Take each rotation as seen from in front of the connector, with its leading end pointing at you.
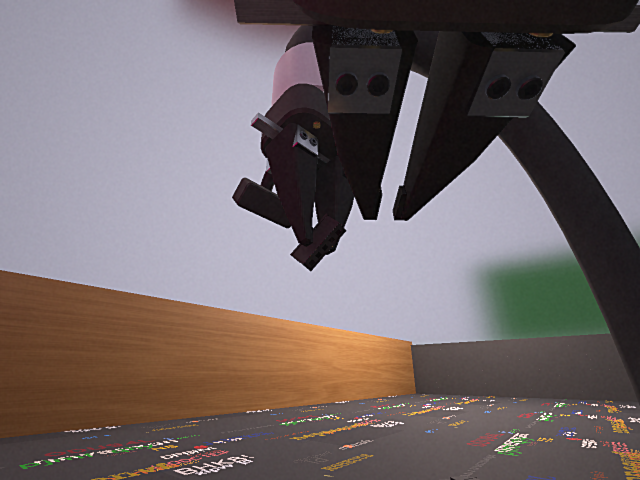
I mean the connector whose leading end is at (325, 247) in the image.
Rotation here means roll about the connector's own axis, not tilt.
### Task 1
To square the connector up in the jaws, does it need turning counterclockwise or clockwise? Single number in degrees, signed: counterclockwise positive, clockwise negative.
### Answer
16.2

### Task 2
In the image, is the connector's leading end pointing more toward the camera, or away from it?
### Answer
toward
